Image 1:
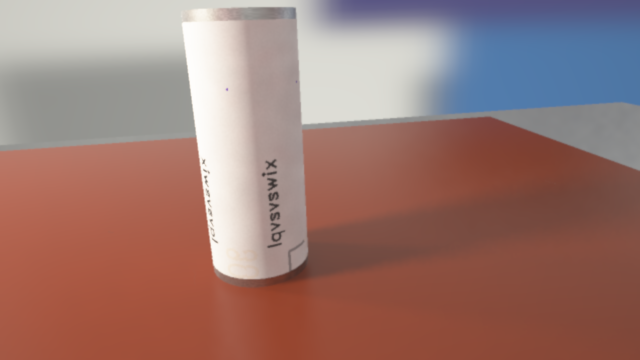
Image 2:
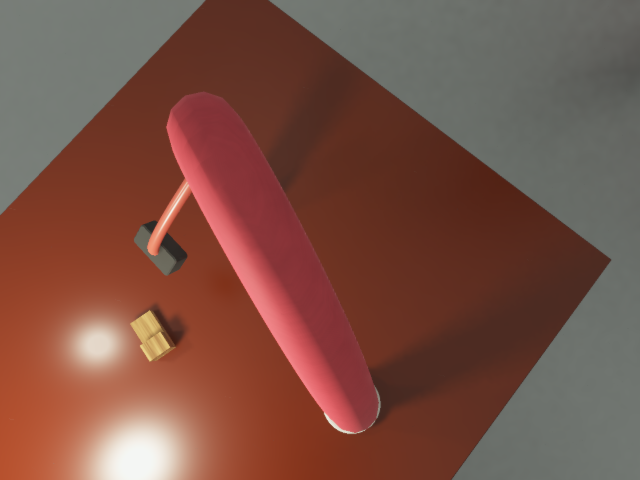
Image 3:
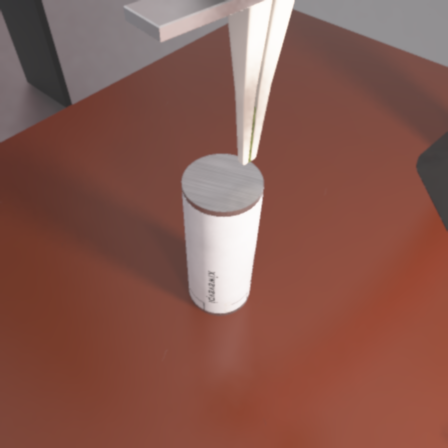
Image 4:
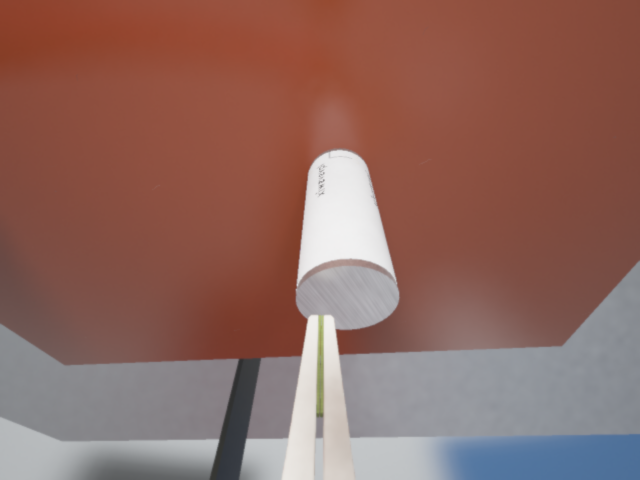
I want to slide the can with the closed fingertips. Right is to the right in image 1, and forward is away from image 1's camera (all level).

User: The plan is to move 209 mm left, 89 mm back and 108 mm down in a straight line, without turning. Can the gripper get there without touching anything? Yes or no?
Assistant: Yes
